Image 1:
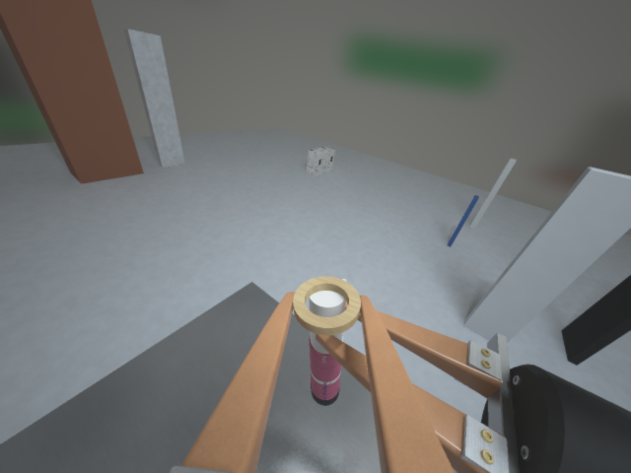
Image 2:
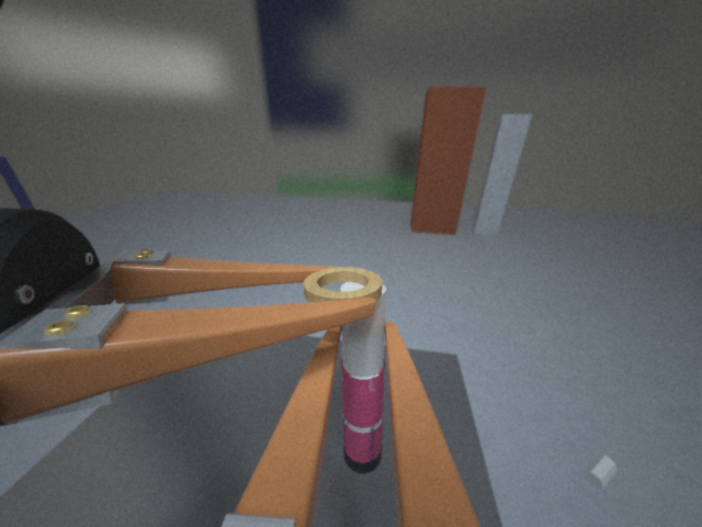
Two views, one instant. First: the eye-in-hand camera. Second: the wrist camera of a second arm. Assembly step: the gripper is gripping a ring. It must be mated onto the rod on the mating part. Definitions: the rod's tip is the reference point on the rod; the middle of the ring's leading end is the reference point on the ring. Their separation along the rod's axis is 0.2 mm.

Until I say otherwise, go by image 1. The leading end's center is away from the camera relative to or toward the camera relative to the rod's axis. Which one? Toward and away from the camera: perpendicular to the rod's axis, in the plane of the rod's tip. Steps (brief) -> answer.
Image 1: leading end at (326, 306), rod at (327, 292)
Image 2: leading end at (343, 291), rod at (363, 288)
Let g be the gap along the axis, d the offset away from image 1's camera, and s the offset to the right in image 1
s ≈ -0.3 mm
In image 1 it looks -7.9 mm out along the axis: 0.7 g + 0.71 d = -7.9
In image 2 it looks -10.2 mm across the axis (right is positive): 0.89 d + 0.46 s = -10.2
Solving: g = 0.2 mm, d = -11.3 mm
Answer: Toward
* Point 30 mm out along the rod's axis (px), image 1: (328, 254)
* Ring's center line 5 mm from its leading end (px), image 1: (326, 300)
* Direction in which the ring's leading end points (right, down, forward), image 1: [0.00, 0.85, 0.52]
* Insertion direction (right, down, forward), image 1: [0.00, 0.85, 0.52]
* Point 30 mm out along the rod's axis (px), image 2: (363, 231)
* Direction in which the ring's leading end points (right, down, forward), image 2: [0.00, 0.95, 0.33]
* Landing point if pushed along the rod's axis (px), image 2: (343, 292)
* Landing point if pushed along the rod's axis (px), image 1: (326, 306)
